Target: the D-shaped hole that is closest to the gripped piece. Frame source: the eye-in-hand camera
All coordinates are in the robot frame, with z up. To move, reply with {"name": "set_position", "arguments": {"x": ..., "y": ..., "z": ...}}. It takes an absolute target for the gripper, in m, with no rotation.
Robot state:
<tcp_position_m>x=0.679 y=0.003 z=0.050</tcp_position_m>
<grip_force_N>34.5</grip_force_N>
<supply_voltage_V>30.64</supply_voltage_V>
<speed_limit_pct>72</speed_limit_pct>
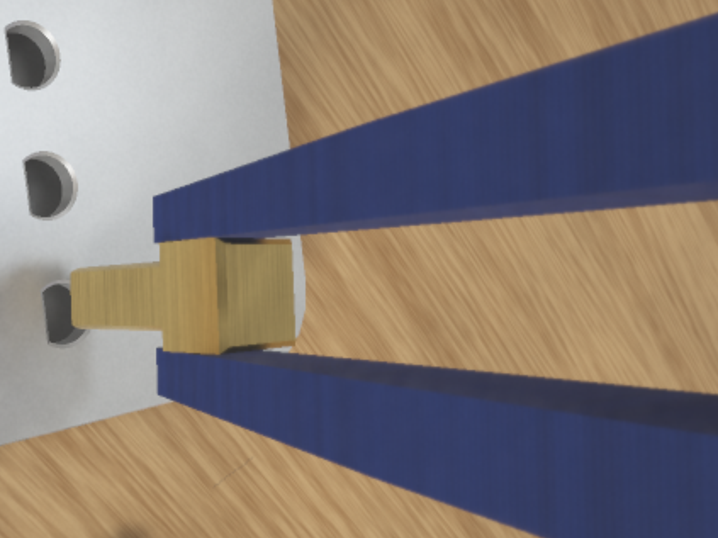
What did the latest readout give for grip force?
34.5 N
